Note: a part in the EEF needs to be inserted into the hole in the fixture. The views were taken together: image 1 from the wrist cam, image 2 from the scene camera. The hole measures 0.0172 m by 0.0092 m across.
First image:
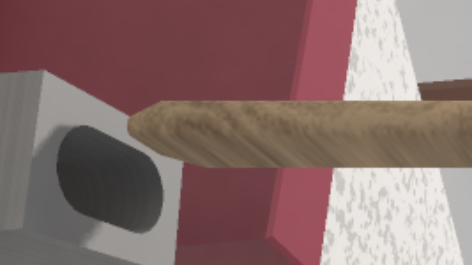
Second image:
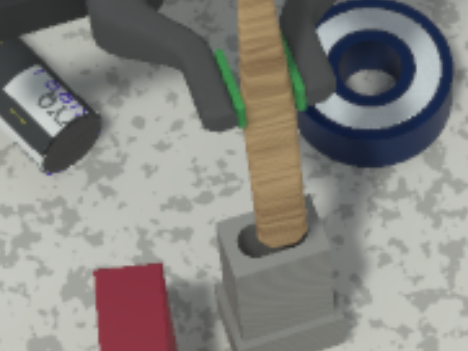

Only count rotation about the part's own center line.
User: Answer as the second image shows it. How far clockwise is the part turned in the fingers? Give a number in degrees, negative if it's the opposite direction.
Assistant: +4.3
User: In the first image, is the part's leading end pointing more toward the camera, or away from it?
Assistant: away
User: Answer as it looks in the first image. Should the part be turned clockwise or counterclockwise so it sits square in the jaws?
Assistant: counterclockwise
